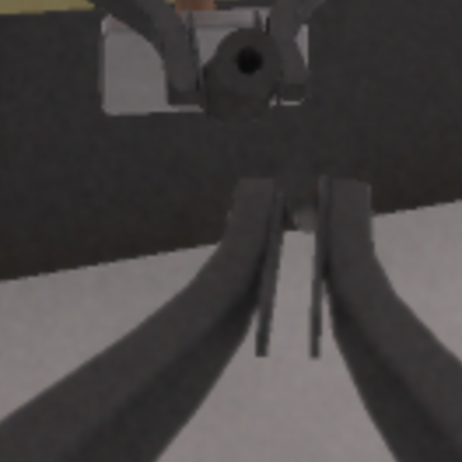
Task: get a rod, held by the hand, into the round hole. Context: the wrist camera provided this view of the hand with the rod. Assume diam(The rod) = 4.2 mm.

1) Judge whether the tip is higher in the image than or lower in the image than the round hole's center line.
lower
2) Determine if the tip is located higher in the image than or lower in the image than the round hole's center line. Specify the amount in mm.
lower, 25 mm
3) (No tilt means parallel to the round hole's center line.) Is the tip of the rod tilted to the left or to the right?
The tip is tilted to the right.
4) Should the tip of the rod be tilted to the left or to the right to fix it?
The tip should be tilted to the left.
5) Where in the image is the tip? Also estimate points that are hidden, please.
(308, 219)
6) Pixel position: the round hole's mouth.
(248, 60)
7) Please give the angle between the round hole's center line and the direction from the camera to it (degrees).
15.1 deg
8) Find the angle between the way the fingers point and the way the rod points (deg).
32.0 deg
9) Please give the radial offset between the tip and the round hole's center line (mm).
27 mm
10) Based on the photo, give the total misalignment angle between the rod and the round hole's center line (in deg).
11.9 deg
